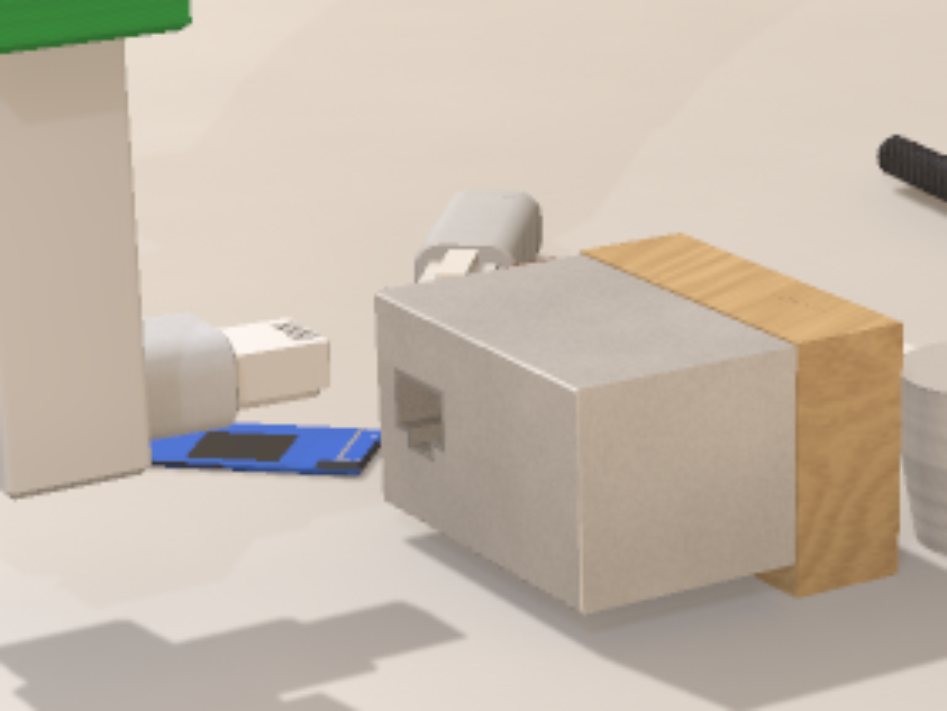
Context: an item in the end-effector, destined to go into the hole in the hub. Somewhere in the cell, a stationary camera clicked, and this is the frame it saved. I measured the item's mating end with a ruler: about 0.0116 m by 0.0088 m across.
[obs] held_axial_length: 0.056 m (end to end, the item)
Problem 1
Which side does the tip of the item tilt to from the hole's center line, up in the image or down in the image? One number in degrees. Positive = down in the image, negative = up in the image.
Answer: 1

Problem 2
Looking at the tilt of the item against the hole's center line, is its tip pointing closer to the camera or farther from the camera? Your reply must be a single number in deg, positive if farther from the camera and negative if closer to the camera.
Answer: 0

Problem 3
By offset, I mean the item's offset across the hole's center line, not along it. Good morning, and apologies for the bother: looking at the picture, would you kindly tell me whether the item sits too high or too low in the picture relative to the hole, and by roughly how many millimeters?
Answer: Too high, by 10 mm
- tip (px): [310, 352]
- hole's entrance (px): [419, 409]
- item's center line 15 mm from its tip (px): [210, 368]
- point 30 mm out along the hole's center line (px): [223, 448]
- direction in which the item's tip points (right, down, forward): [0.82, -0.23, 0.52]
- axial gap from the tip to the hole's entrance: 14 mm
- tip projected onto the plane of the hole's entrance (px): [404, 335]
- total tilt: 1 degree
